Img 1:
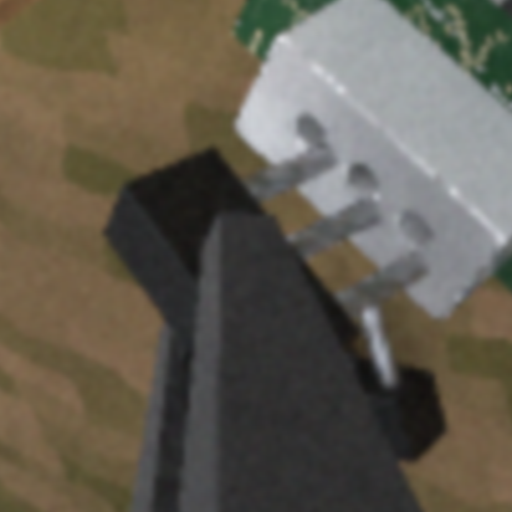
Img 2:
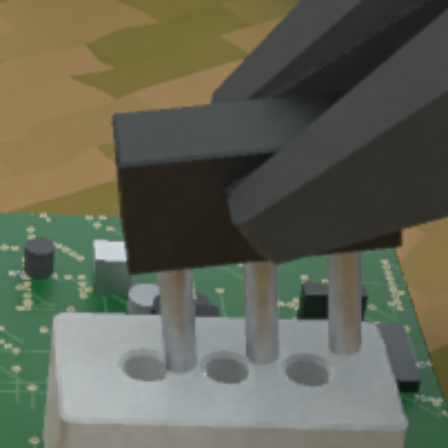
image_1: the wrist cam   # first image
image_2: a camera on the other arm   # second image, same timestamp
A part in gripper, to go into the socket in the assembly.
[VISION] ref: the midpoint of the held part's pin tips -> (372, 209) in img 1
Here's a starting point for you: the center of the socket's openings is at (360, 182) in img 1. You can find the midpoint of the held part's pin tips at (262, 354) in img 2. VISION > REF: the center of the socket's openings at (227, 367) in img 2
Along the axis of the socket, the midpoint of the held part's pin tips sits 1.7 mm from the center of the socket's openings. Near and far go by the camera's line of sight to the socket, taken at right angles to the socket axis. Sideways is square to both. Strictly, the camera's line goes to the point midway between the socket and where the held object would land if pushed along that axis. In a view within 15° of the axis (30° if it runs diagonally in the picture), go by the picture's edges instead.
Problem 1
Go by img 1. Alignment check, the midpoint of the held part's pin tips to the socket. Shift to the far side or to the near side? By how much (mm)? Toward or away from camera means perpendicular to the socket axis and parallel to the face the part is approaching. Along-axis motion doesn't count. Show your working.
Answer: Img 1: leading end at (372, 209), socket at (360, 182)
Img 2: leading end at (262, 354), socket at (227, 367)
Let g be the gap along the axis, d the offset away from img 1's camera, and s the offset downward in img 1
s ≈ 3.2 mm
In img 1 it looks 0.8 mm out along the axis: 0.76 g + 0.65 d - 0.01 s = 0.8
In img 2 it looks 1.7 mm out along the axis: 0.8 g - 0.6 d - 0.01 s = 1.7
Solving: g = 1.7 mm, d = -0.7 mm
Answer: far side, 0.7 mm
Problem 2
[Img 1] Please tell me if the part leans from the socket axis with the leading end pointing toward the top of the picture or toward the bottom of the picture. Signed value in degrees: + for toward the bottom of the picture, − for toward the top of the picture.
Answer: 9
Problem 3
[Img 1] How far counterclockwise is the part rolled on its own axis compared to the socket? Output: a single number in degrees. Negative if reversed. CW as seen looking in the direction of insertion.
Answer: 1
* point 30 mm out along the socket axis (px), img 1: (166, 325)
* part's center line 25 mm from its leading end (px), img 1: (187, 301)
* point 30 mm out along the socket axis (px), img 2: (268, 97)
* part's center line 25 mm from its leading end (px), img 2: (255, 133)
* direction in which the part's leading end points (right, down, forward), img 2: [0.06, 0.80, 0.60]
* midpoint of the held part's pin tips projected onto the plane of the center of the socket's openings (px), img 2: (260, 368)
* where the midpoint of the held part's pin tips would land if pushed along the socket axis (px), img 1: (381, 202)
